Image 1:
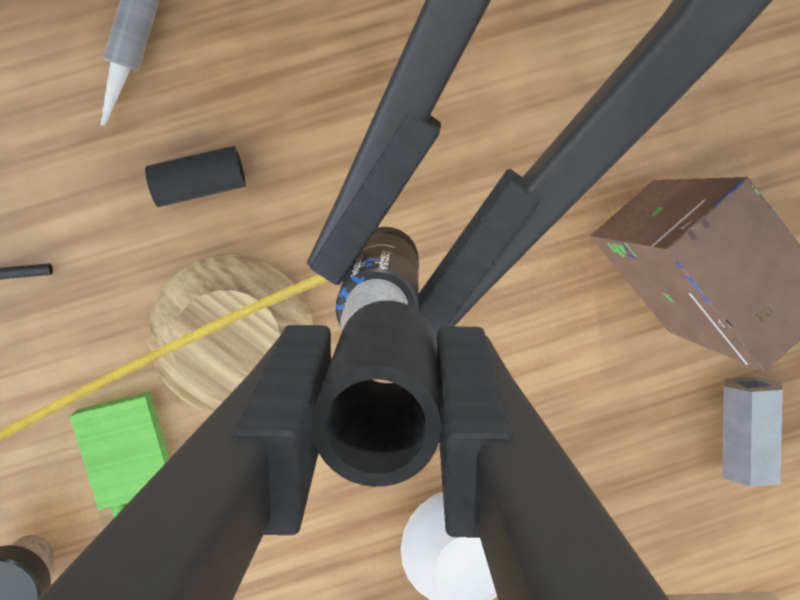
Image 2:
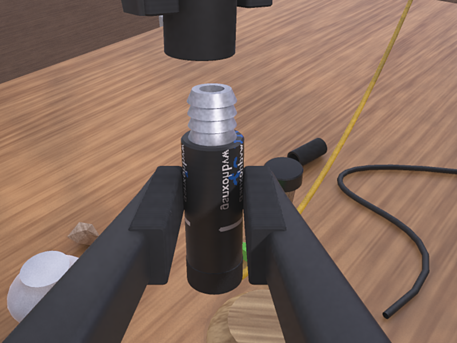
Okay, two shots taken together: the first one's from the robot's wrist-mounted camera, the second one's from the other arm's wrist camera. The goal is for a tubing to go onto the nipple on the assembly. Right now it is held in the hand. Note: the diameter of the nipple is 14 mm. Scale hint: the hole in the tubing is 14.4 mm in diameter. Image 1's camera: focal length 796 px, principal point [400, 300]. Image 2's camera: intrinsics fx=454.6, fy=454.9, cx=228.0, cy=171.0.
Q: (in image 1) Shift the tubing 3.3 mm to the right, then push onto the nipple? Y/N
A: No. That move goes the wrong way. Shift the tubing 3.3 mm to the left. Then push it straight on.
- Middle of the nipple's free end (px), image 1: [373, 329]
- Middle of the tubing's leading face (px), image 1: [387, 347]
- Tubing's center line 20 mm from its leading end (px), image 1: [382, 382]
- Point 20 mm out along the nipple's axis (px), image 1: [367, 363]
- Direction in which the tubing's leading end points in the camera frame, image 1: [0.03, -0.24, 0.97]
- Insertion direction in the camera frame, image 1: [0.02, -0.27, 0.96]
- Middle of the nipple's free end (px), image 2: [211, 88]
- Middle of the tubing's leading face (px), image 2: [199, 52]
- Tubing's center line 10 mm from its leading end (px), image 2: [199, 12]
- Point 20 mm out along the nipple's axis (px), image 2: [210, 11]
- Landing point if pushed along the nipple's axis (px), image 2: [200, 90]
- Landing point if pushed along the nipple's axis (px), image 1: [389, 331]
